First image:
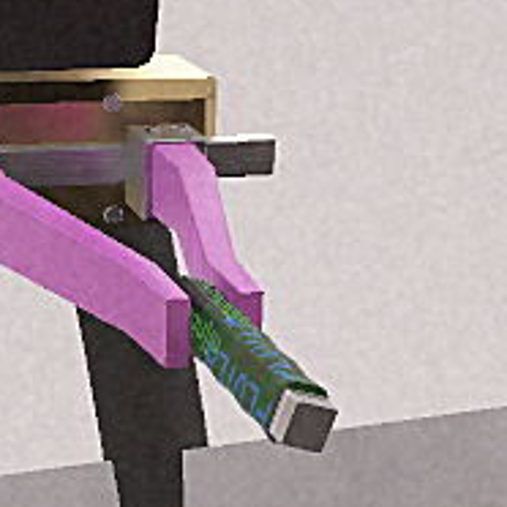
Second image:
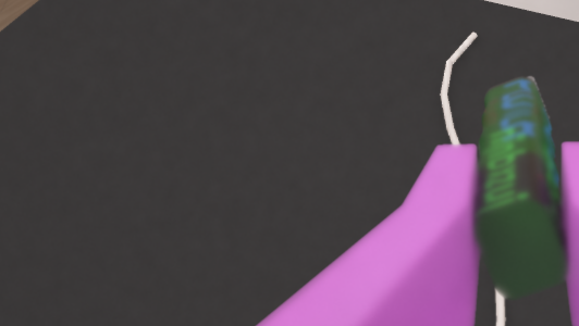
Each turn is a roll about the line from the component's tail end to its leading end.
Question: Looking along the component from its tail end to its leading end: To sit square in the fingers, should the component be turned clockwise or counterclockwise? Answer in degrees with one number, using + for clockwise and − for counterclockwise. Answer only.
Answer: +20

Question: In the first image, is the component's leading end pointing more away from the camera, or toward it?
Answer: Toward
